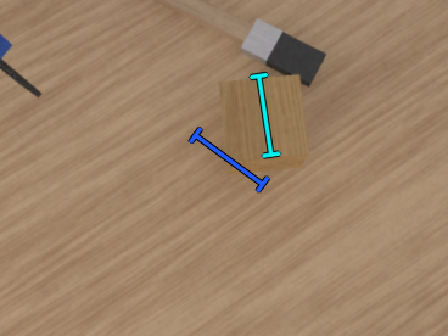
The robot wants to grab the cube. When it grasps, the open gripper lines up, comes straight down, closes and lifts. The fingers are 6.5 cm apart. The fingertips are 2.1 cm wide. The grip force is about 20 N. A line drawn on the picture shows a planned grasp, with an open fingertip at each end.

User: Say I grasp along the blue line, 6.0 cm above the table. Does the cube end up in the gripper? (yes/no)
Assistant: no
